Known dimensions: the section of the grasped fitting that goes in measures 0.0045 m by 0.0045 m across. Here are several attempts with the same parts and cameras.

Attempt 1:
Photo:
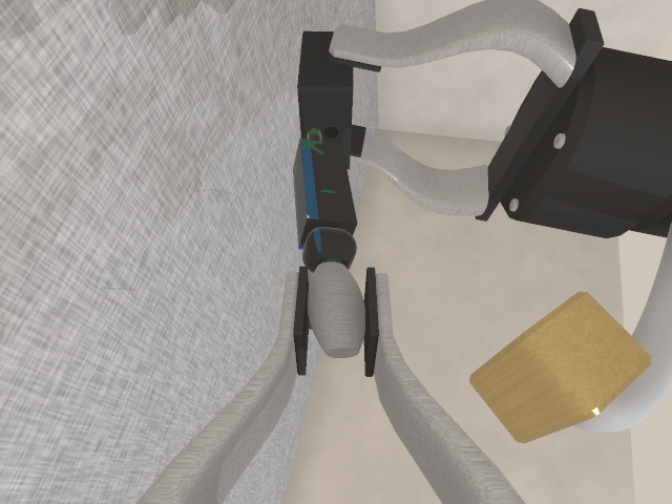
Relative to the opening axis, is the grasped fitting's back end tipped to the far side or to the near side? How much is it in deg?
near side, 7°
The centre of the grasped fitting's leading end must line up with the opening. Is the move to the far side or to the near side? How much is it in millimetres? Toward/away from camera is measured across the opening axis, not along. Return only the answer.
far side, 6.6 mm
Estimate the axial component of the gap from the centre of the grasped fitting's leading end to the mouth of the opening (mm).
8.5 mm

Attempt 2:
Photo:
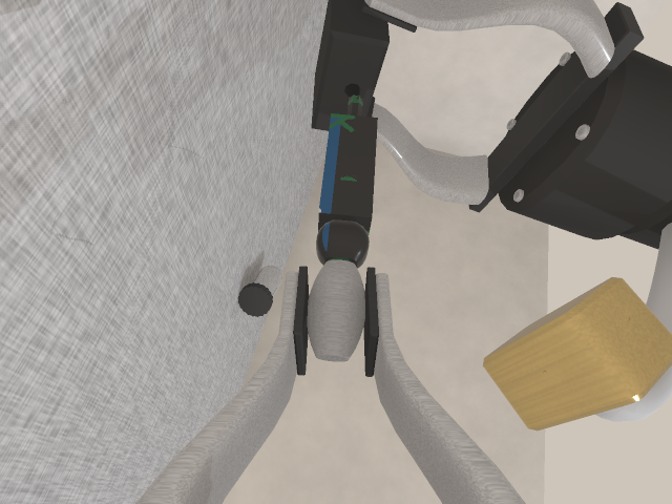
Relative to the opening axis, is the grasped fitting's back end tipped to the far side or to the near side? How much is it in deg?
far side, 4°
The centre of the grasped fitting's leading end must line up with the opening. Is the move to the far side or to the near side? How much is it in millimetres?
far side, 3.5 mm
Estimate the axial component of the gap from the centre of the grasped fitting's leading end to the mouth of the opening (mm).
9.9 mm

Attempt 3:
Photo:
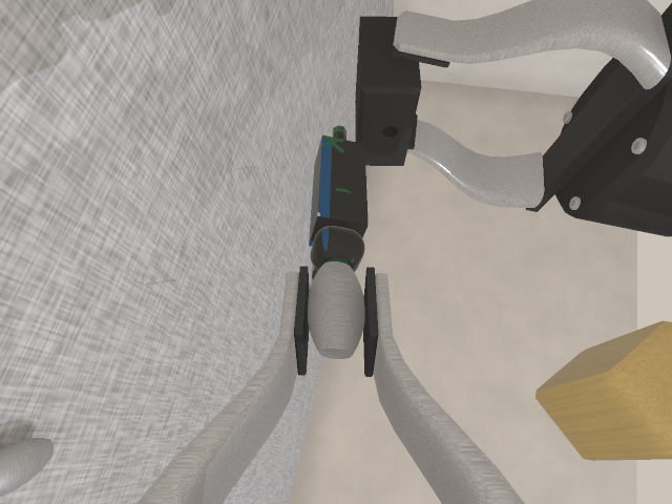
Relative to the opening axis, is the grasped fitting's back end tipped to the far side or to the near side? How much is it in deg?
near side, 13°
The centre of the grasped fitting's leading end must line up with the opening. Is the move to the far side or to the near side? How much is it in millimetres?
far side, 2.0 mm
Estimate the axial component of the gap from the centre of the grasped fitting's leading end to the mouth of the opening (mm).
0.7 mm

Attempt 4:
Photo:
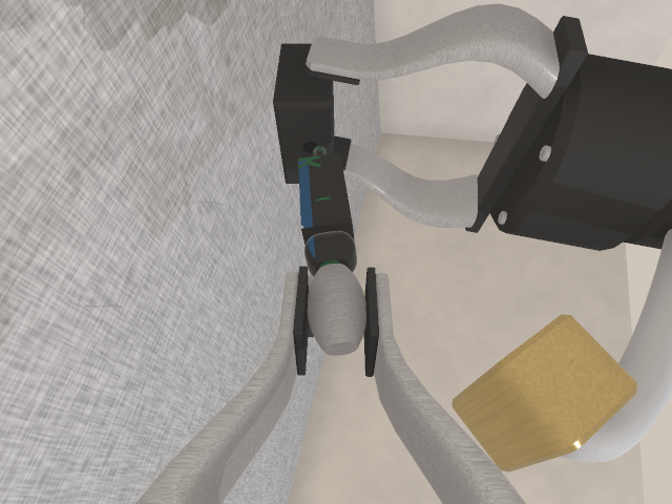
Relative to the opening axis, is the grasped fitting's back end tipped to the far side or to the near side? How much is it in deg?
near side, 13°
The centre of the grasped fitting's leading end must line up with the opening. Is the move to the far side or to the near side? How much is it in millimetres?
far side, 0.5 mm
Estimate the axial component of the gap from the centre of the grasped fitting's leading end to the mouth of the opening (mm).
2.1 mm

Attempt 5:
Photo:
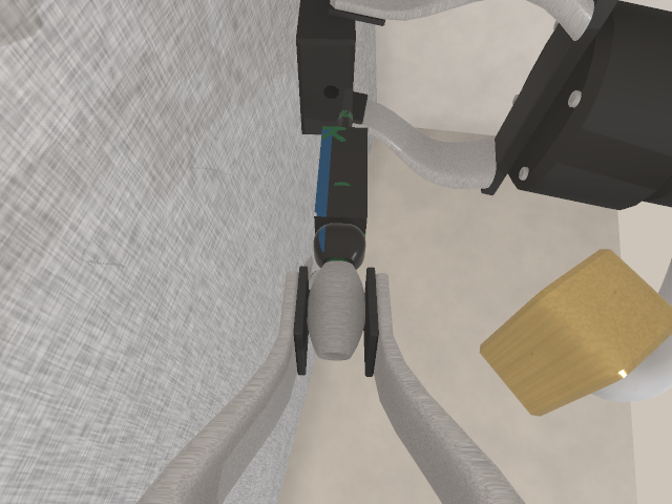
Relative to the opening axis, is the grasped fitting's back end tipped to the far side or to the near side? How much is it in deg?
near side, 1°
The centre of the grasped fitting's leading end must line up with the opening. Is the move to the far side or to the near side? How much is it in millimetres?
near side, 0.3 mm
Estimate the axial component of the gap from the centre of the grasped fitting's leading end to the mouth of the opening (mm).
11.5 mm
